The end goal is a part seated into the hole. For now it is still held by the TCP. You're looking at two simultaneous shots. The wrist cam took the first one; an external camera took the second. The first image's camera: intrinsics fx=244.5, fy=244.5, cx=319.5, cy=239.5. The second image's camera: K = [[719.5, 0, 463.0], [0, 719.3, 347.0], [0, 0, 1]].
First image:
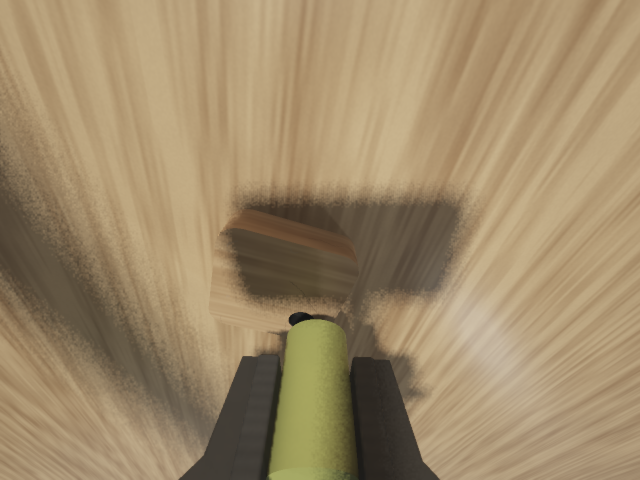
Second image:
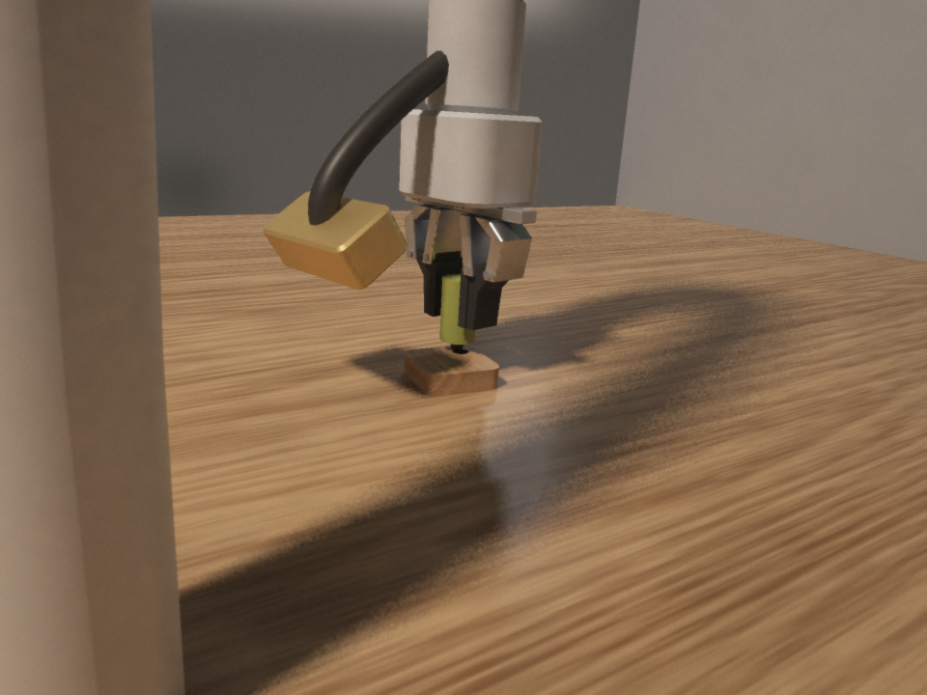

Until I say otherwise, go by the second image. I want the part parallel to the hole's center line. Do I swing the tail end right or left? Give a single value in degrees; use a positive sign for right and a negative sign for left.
0
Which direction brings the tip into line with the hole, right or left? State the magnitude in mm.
right, 2.1 mm
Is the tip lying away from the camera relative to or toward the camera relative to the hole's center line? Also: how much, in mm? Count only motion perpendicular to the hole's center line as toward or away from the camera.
away, 5.4 mm
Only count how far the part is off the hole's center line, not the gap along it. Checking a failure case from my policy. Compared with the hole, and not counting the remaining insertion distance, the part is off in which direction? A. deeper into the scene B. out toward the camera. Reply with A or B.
A
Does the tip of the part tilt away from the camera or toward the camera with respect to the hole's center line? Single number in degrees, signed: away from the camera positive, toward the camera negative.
0
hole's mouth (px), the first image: x=301, y=320
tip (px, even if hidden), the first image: x=316, y=325
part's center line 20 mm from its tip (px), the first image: x=315, y=385
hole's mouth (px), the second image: x=460, y=351
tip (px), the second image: x=456, y=348
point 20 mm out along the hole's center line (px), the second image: x=462, y=316
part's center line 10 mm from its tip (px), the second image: x=457, y=330
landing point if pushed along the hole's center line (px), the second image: x=456, y=348
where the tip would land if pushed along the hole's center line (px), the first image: x=317, y=325
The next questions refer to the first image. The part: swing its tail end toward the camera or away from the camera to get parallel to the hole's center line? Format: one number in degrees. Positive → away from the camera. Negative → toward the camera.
0
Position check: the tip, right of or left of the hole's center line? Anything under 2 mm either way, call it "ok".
right
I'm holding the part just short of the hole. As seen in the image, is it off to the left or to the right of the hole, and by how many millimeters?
To the right, 5.5 mm
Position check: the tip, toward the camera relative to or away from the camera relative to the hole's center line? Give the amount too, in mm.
away, 1.9 mm
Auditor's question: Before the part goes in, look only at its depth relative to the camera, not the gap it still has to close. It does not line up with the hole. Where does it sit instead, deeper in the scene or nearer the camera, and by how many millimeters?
Deeper in the scene, 1.9 mm
